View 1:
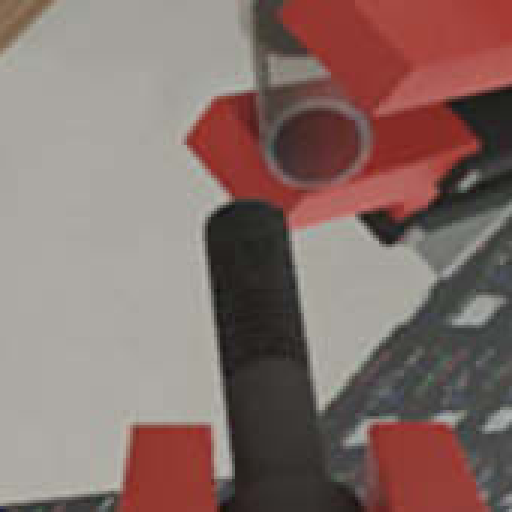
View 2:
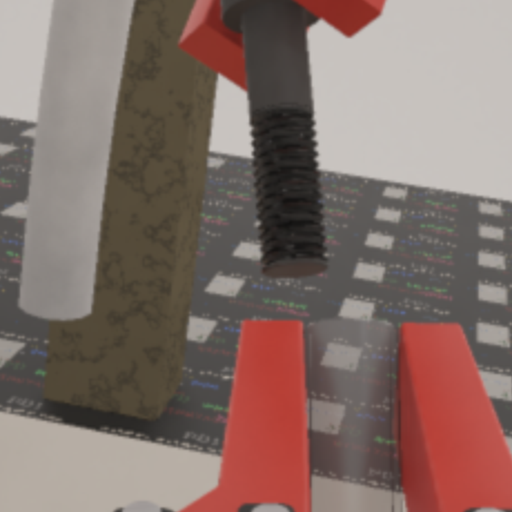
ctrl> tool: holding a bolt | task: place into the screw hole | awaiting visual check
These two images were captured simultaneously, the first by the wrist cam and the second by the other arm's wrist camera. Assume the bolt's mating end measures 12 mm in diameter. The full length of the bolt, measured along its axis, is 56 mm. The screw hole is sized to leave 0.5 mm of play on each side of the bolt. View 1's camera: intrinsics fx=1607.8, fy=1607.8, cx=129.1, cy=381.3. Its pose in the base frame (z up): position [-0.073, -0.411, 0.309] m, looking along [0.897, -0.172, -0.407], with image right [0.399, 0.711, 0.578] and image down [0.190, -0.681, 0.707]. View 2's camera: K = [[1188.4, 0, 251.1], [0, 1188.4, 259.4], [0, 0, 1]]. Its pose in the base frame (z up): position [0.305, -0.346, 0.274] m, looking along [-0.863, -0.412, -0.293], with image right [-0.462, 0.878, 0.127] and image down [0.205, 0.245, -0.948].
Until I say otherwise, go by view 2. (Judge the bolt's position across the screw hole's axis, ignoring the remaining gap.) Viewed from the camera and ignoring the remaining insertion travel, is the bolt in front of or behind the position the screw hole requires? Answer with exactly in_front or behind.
behind

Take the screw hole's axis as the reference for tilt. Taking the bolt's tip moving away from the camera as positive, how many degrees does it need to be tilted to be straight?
-8°

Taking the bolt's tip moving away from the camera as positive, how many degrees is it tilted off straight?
8°

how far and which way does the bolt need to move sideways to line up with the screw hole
9.1 mm right

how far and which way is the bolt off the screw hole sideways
9.1 mm left

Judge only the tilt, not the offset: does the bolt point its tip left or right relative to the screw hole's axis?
right

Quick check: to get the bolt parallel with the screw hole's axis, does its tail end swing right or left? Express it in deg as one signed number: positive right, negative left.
5
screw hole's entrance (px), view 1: [317, 146]
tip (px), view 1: [245, 224]
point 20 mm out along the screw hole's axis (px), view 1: [330, 237]
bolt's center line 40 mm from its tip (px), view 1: [279, 467]
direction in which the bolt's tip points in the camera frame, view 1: [-0.06, -0.80, 0.60]
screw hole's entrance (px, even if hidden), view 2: [350, 330]
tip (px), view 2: [295, 271]
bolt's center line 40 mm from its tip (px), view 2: [276, 54]
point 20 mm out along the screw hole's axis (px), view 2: [349, 216]
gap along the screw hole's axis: 12.6 mm
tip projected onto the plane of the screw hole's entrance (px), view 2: [294, 342]
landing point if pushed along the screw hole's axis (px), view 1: [240, 168]

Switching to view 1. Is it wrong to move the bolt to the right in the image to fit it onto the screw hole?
No

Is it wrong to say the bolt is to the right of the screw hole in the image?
Yes

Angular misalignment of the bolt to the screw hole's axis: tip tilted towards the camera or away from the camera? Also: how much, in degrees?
towards, 9°

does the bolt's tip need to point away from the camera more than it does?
yes
